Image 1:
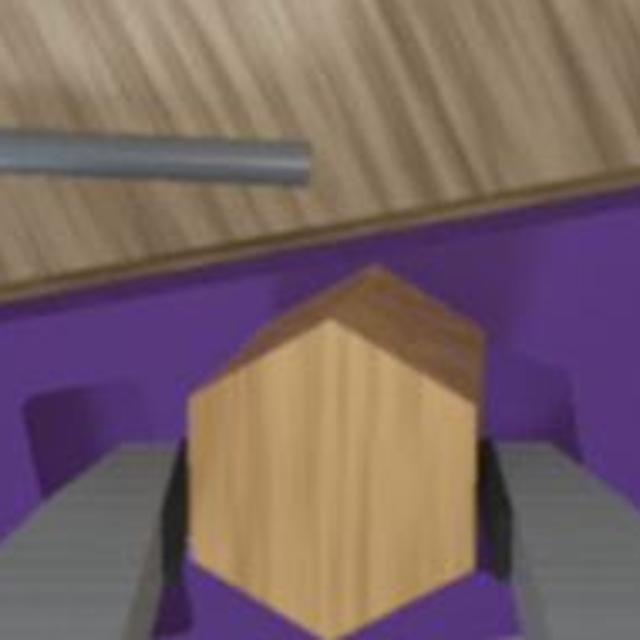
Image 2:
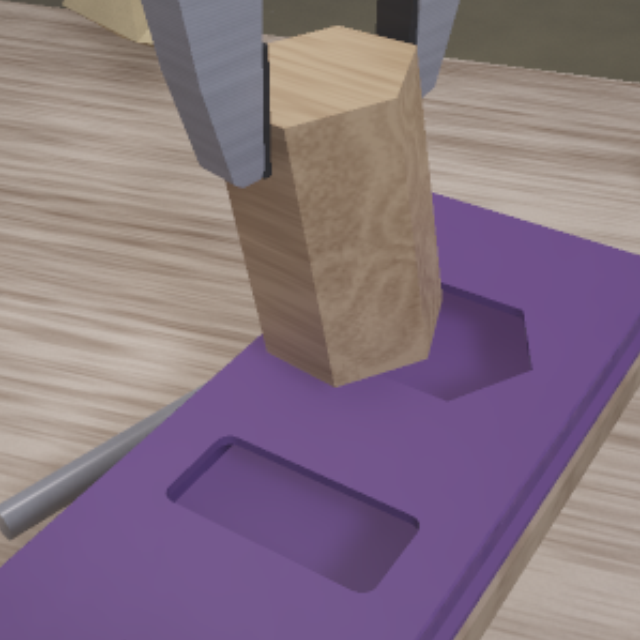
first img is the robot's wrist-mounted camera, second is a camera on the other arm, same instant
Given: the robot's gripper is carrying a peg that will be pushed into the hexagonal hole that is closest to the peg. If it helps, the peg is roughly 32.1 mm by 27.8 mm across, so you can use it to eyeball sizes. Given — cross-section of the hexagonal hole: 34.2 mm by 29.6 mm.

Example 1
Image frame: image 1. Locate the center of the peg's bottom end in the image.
(373, 389)

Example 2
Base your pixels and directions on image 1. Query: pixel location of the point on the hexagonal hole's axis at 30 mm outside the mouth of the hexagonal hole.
(485, 537)

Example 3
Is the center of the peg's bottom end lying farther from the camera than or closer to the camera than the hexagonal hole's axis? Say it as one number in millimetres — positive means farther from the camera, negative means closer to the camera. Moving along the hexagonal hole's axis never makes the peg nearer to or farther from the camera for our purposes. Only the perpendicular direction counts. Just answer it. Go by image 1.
-11.8

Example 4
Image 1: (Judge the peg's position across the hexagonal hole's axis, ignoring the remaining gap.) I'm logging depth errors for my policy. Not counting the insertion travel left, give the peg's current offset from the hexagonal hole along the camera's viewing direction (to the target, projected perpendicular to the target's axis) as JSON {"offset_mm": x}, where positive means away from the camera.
{"offset_mm": -11.8}

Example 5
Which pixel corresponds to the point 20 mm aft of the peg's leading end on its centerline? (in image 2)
(339, 228)

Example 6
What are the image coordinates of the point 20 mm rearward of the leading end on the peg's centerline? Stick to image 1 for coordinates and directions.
(357, 423)

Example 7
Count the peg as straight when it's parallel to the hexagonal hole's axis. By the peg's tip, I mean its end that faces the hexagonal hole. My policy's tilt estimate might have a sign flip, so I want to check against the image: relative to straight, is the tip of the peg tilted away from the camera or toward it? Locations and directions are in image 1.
The tip is tilted away from the camera.

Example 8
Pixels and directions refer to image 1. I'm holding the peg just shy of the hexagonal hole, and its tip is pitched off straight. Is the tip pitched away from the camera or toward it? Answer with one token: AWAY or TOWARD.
AWAY

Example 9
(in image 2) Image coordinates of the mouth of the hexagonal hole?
(444, 337)

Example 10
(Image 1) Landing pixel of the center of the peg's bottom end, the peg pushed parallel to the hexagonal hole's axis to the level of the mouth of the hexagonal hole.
(372, 379)

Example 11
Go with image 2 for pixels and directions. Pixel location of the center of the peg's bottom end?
(355, 324)

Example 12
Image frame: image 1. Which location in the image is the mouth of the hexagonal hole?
(466, 453)

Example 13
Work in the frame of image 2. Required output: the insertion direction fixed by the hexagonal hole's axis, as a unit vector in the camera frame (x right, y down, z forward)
[0.00, 0.78, 0.63]

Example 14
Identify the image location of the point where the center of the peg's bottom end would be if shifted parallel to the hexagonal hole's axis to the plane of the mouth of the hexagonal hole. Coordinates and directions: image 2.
(356, 345)

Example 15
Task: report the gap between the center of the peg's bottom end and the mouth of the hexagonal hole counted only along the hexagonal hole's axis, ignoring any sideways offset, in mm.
4.6

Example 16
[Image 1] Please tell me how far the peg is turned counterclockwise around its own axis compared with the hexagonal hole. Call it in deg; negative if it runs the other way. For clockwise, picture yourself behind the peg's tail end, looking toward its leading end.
-11

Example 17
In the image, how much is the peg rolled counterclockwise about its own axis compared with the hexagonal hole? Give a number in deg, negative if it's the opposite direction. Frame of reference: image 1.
-11

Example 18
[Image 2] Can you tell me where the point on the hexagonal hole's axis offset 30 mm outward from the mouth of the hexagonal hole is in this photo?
(453, 189)
